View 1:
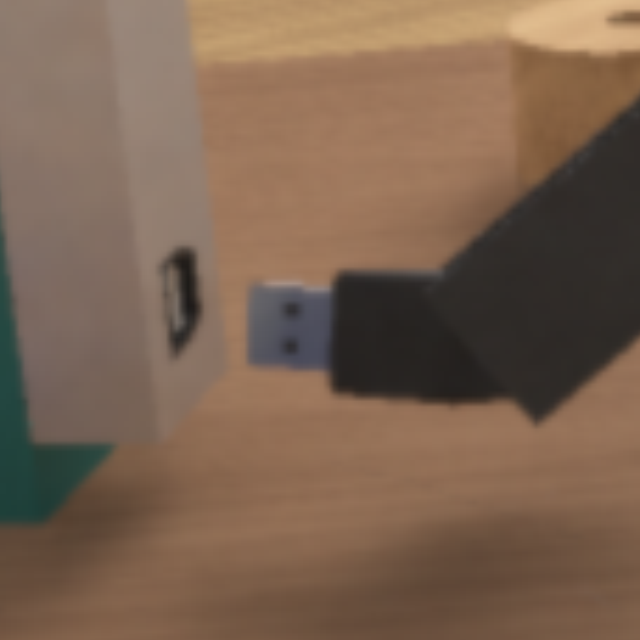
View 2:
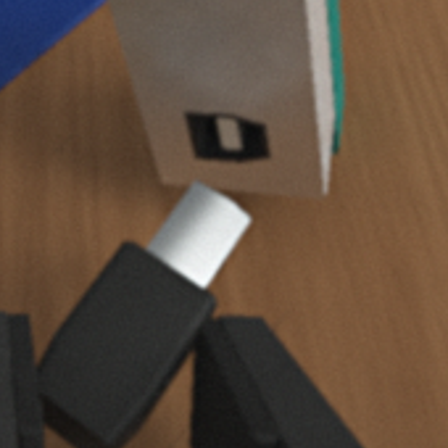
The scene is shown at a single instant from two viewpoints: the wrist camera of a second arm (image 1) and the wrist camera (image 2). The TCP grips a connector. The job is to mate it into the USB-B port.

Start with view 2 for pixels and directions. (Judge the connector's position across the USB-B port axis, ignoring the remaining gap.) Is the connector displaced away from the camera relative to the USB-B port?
Yes

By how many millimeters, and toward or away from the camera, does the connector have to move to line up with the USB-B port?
3 mm toward the camera.

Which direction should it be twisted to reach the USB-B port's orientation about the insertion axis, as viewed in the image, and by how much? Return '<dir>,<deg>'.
counterclockwise,18

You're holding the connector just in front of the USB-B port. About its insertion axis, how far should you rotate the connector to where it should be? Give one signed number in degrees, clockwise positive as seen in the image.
-18°

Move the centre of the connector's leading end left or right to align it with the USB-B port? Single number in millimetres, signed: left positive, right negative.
0

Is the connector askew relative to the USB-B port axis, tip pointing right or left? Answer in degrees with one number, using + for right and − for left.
21

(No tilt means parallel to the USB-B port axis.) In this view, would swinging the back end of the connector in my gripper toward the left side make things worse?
Yes
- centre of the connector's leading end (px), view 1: (269, 323)
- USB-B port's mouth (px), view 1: (182, 297)
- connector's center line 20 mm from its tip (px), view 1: (432, 335)
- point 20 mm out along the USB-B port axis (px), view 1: (376, 298)
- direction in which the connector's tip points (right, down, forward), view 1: [-0.86, -0.04, 0.50]
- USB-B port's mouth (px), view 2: (228, 138)
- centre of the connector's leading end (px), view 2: (218, 211)
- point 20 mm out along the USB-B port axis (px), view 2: (202, 283)
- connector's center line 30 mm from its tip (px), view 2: (77, 411)
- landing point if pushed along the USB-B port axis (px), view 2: (229, 151)
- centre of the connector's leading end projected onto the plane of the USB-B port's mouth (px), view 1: (184, 322)

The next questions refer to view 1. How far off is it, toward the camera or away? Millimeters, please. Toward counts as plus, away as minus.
-1 mm

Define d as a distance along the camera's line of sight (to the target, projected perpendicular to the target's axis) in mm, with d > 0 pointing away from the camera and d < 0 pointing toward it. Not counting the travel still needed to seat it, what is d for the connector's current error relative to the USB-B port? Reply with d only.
1
